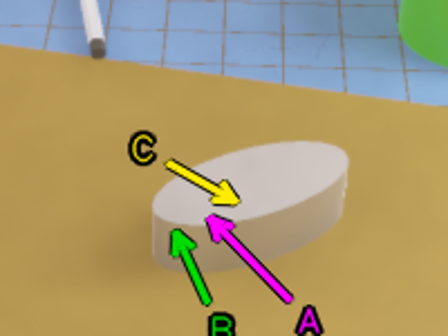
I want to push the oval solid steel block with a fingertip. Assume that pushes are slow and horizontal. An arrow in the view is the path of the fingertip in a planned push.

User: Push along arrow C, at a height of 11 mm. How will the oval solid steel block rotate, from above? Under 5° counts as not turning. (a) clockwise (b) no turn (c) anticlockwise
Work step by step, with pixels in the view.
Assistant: The push goes from (169, 163) to (234, 200).
In the view, it goes mostly right.
The center of mass is at (251, 205). Projected to the push's height, it's at (250, 212).
The push's line passes through the center of mass.
Pushing right, through the center of mass, slides it with almost no turn.
Answer: b
